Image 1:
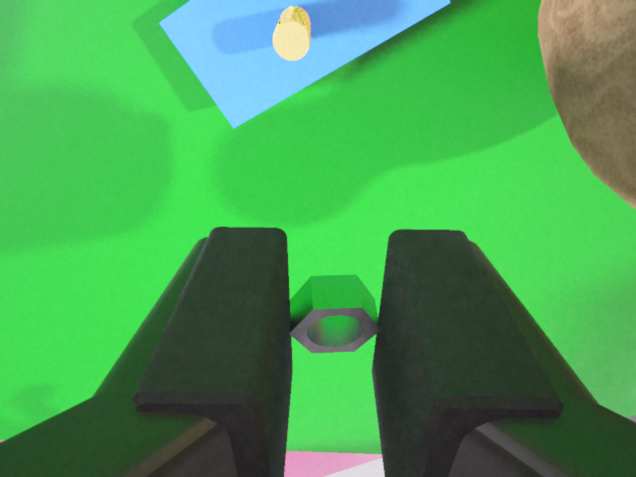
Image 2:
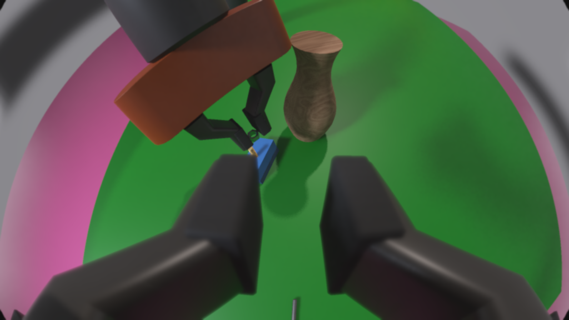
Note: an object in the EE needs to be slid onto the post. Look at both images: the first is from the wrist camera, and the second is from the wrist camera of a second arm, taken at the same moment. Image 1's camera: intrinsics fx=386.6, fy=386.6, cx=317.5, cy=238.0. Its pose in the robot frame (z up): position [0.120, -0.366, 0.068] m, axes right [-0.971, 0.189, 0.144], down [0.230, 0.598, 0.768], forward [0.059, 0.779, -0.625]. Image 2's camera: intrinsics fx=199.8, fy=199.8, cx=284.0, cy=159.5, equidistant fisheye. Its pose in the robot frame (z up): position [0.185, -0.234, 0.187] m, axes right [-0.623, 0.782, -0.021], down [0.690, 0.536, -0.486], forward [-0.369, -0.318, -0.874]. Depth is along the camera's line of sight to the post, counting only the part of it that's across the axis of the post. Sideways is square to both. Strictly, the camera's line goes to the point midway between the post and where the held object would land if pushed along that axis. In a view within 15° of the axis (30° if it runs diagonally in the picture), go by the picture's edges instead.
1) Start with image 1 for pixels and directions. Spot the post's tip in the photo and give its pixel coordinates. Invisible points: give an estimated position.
(291, 41)
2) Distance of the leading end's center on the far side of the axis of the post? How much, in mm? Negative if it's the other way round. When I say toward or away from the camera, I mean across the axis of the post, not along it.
24.4
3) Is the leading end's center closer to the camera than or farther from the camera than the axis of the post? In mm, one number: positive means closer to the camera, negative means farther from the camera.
-24.4
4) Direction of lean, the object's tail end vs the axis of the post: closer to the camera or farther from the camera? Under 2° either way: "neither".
farther
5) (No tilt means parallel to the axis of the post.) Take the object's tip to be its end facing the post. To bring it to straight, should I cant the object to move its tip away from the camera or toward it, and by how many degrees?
Tip away from the camera, 7°
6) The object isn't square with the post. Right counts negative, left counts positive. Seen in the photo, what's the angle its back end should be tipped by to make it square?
3°
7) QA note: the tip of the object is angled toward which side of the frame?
Left
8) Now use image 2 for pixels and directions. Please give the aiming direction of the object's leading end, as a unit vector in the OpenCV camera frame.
[0.16, 0.51, 0.85]
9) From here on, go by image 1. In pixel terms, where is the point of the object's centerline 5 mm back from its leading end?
(335, 331)
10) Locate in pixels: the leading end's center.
(331, 297)
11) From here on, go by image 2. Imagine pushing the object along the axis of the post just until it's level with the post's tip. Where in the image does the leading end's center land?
(266, 157)
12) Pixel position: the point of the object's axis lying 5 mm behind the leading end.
(252, 134)
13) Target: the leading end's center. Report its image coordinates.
(254, 137)
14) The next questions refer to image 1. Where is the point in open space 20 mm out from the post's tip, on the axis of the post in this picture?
(284, 75)
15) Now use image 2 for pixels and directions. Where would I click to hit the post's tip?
(250, 148)
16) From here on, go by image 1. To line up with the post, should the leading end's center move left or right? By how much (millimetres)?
left, 5.7 mm
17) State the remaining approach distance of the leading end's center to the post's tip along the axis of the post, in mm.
31.2 mm
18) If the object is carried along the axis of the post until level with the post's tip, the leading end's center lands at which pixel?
(324, 180)
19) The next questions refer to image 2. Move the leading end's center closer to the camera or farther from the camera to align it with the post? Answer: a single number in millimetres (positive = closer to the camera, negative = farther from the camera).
-23.4
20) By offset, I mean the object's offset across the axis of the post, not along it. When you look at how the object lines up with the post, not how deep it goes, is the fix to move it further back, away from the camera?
Yes
